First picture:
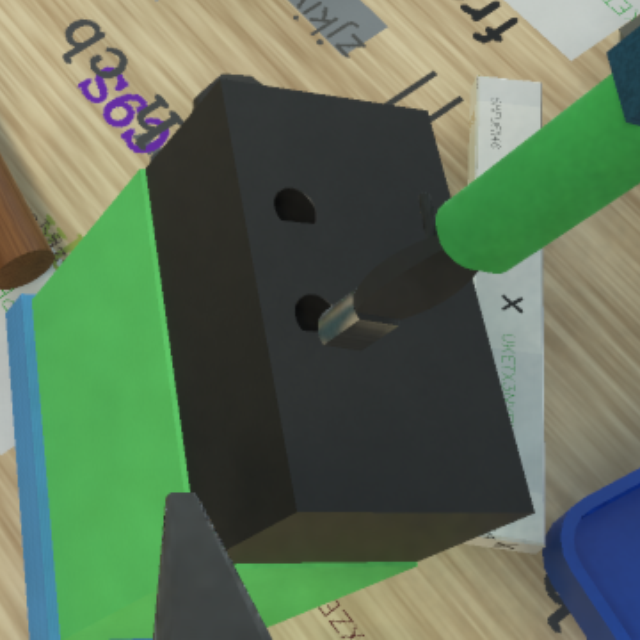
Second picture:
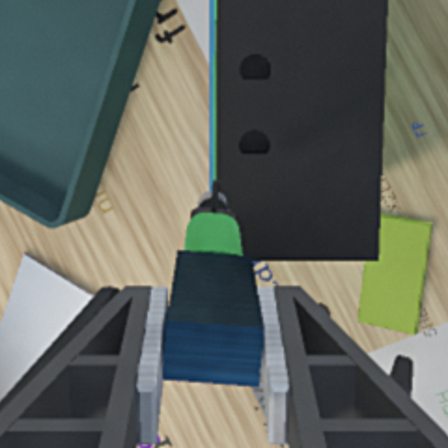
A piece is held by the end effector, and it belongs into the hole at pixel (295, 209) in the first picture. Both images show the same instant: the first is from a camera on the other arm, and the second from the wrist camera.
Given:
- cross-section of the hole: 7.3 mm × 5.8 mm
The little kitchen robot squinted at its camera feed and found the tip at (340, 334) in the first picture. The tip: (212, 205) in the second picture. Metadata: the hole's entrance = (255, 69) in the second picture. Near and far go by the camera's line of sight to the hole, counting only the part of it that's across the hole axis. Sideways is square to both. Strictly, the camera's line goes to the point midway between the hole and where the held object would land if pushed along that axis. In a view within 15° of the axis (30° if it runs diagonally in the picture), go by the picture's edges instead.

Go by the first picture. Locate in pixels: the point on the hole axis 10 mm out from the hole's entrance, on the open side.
(330, 177)
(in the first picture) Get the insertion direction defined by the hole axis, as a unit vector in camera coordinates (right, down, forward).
[-0.38, 0.47, 0.80]
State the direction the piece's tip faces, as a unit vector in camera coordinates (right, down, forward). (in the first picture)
[-0.38, 0.46, 0.80]
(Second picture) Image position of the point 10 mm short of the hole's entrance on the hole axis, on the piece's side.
(257, 72)
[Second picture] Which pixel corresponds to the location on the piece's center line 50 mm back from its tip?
(212, 265)
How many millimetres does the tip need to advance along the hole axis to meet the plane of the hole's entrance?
18.4 mm
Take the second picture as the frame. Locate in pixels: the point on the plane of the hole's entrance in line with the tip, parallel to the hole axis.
(212, 190)
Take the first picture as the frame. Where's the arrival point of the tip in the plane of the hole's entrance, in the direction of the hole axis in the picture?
(269, 385)
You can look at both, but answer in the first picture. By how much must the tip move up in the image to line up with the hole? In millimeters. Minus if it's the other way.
17.3
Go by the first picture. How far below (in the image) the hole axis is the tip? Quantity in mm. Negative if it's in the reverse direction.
17.3
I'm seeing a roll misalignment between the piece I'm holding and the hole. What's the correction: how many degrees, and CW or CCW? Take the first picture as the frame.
5° CCW
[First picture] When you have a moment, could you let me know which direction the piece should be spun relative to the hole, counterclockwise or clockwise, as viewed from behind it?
Counterclockwise
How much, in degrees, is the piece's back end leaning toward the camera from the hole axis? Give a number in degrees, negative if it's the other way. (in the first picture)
0
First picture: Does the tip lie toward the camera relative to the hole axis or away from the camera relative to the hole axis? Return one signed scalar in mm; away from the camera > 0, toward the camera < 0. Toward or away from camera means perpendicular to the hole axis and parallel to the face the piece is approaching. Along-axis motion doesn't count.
-25.6
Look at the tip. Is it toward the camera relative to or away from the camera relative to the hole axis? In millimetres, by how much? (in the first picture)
toward, 25.6 mm
